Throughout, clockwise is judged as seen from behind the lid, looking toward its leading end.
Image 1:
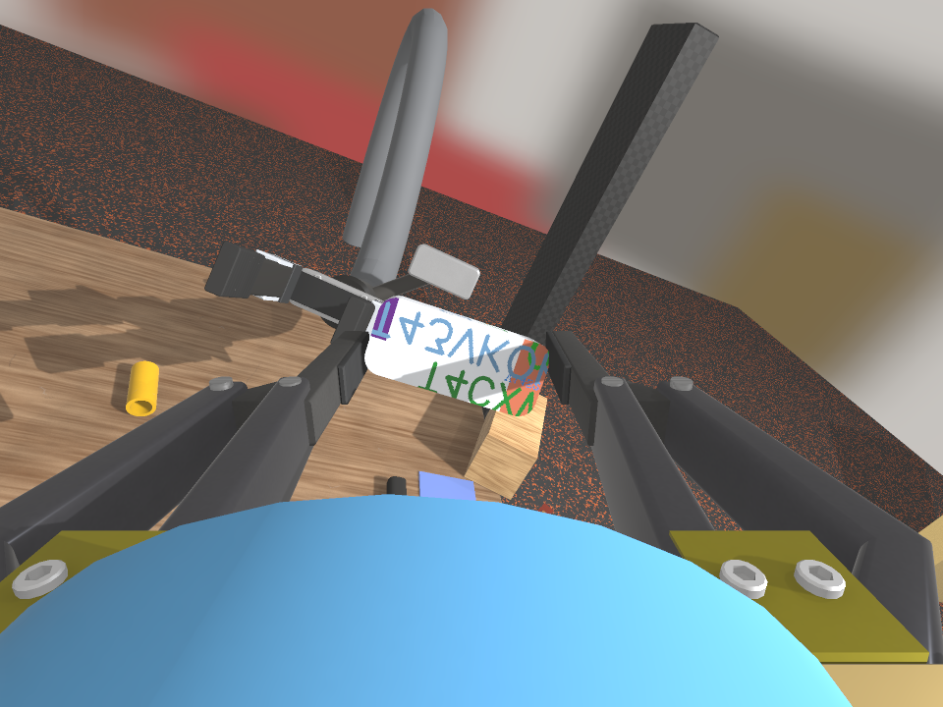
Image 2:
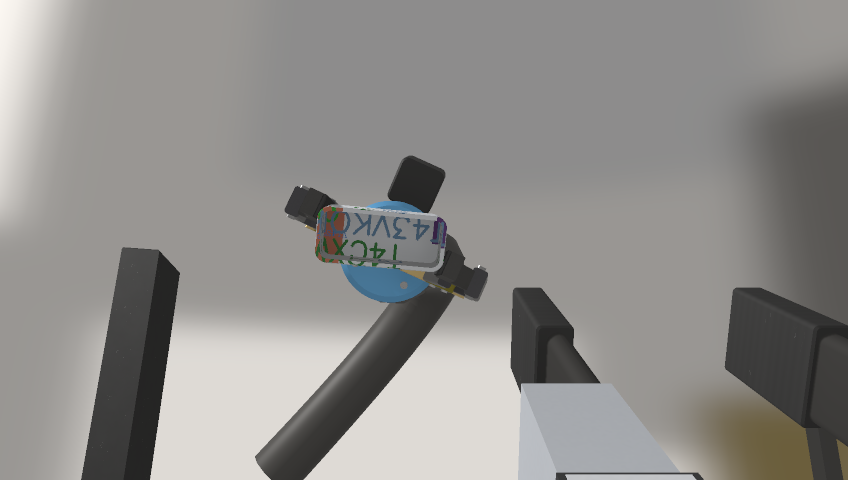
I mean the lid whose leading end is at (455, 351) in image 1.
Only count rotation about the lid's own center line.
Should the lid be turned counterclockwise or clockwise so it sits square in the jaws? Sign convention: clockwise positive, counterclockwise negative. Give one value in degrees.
-18.6
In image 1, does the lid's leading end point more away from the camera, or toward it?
Away
